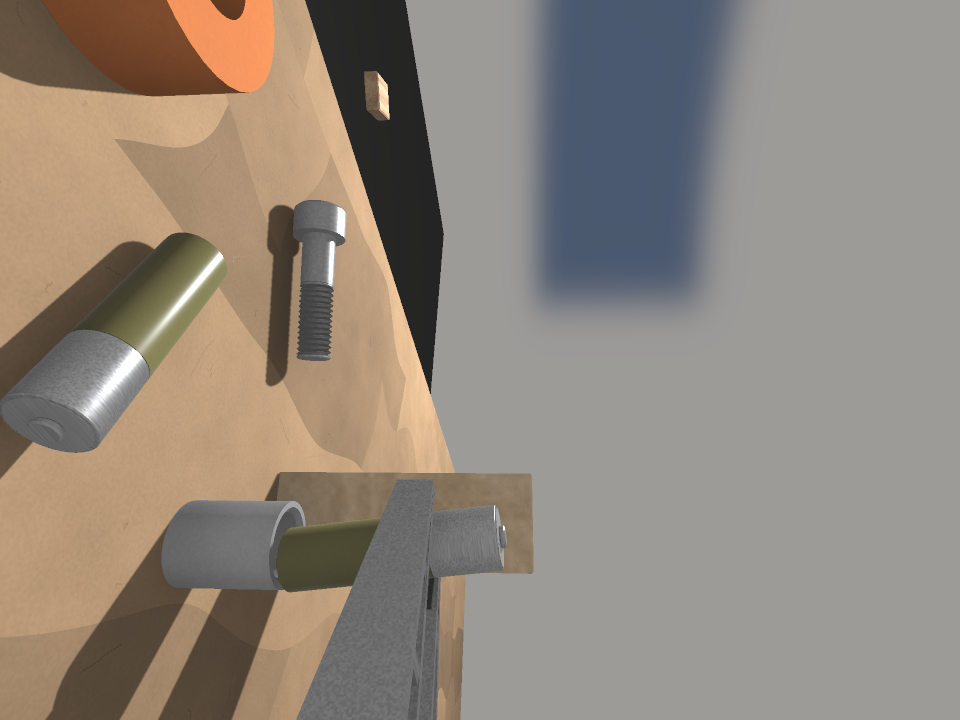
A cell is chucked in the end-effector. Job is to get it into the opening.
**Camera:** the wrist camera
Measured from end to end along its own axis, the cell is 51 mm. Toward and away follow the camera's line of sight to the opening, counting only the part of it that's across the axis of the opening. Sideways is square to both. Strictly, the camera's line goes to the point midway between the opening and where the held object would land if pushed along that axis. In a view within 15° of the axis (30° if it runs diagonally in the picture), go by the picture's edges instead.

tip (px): [290, 559]
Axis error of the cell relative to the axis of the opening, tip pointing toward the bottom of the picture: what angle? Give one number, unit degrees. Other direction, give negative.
6
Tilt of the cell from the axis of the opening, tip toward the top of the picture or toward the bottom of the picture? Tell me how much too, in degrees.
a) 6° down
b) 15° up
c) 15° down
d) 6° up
a
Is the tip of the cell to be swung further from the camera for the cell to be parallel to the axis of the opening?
no
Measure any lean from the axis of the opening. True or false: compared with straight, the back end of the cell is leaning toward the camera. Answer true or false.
true
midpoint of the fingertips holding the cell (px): [420, 513]
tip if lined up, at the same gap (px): [297, 544]
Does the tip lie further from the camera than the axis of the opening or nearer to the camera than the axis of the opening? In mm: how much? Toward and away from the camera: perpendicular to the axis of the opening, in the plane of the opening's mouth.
nearer, 2.8 mm
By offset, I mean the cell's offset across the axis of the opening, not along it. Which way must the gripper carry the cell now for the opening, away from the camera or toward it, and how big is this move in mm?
Away from the camera, 2.8 mm.
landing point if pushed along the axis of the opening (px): [282, 559]
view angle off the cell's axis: 63°
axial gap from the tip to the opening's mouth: 2.1 mm
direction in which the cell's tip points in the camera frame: [-0.99, 0.14, 0.08]
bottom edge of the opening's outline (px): [284, 578]
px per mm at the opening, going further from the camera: 1.7
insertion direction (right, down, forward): [-1.00, 0.01, 0.06]
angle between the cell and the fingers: 92°
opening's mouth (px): [289, 544]
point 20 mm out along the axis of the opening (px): [369, 545]
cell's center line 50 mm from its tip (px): [500, 537]
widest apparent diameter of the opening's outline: 67 px
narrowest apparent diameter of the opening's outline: 25 px
